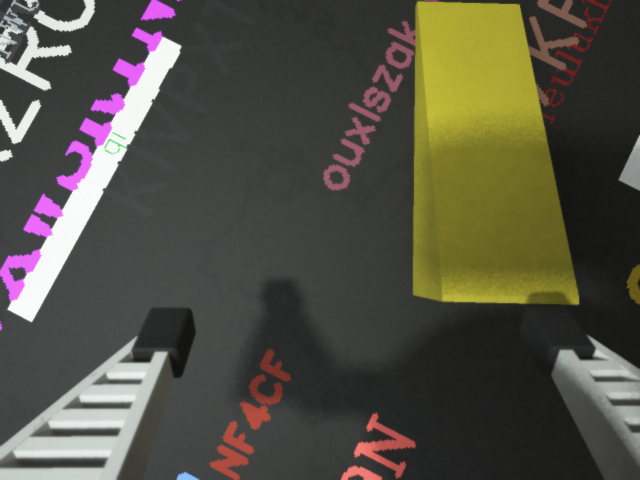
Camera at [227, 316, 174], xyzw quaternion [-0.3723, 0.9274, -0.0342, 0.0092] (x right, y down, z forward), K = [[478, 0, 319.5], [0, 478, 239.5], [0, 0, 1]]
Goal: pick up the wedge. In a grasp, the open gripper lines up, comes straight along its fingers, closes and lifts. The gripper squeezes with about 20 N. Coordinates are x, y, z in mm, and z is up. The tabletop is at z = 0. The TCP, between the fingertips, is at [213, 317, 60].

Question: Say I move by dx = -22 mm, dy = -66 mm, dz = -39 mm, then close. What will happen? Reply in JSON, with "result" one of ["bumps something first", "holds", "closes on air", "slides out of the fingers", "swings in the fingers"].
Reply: {"result": "holds"}

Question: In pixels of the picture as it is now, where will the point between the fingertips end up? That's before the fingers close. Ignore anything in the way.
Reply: [537, 207]

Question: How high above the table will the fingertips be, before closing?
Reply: 21 mm

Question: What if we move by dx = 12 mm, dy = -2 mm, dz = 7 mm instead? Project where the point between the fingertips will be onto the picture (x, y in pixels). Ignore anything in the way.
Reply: [329, 280]

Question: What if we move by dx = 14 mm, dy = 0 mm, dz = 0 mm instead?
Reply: [315, 278]
